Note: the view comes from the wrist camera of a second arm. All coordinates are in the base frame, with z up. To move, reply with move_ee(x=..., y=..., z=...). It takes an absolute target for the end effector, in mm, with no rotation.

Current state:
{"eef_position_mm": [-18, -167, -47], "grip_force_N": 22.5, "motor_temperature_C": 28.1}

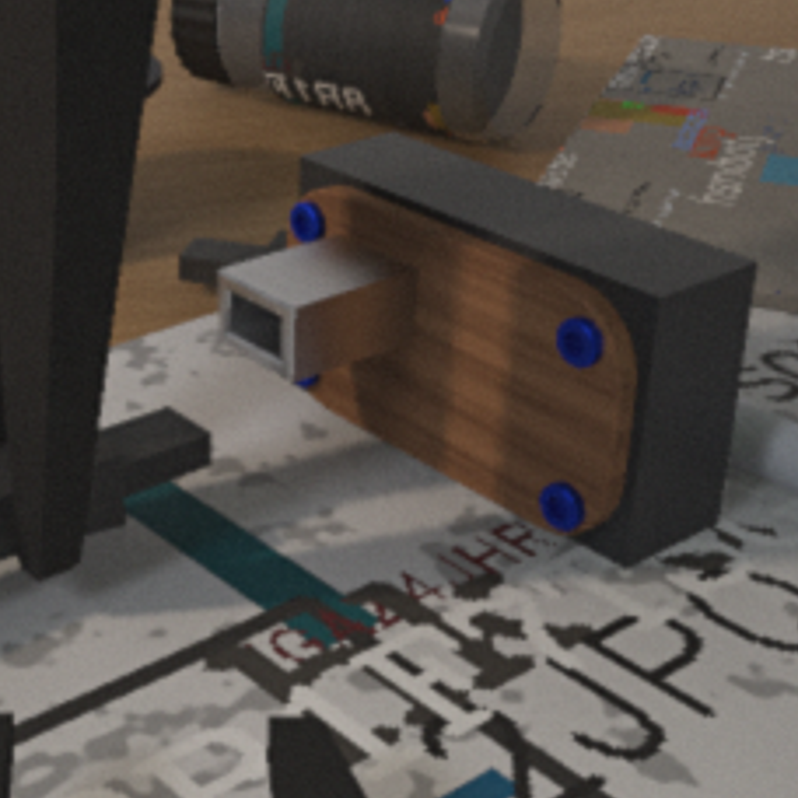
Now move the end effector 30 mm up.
move_ee(x=-18, y=-167, z=-17)
